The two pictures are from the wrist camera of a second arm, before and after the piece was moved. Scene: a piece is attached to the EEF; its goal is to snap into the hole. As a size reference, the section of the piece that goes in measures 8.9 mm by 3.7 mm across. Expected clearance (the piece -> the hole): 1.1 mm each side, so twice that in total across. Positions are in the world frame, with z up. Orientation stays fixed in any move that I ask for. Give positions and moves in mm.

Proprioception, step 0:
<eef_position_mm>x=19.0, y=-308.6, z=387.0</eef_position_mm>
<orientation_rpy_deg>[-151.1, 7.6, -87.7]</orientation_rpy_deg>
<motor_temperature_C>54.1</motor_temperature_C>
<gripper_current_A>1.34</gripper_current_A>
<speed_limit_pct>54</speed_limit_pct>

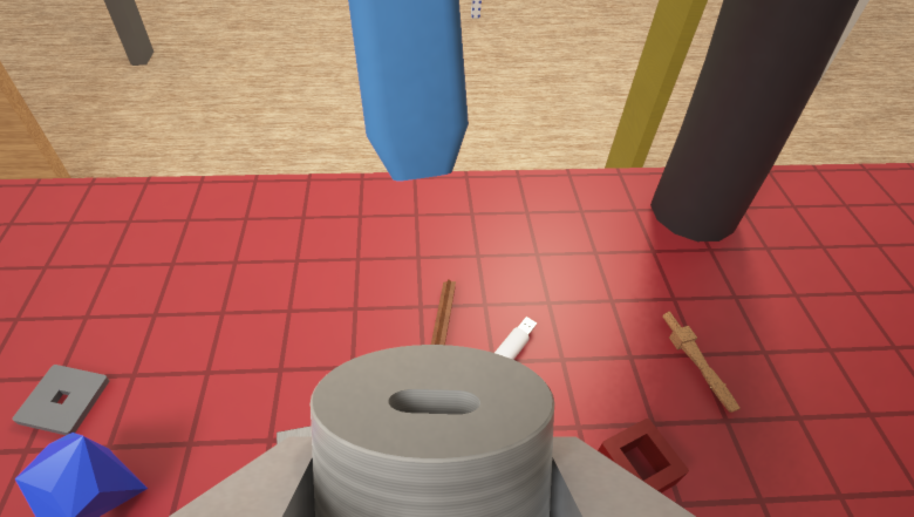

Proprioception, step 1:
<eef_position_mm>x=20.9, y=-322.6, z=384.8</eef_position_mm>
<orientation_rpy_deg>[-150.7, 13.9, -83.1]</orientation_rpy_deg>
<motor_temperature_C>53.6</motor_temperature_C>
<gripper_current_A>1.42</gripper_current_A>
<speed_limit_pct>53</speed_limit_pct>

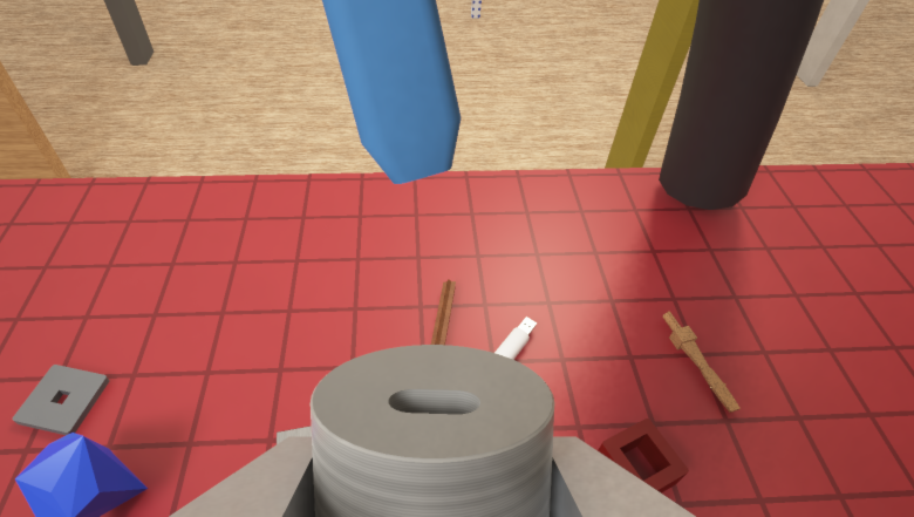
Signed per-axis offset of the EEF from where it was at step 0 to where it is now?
x=1.9, y=-14.0, z=-2.2
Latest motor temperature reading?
53.6 C
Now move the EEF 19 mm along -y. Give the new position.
x=20.9, y=-341.6, z=384.8
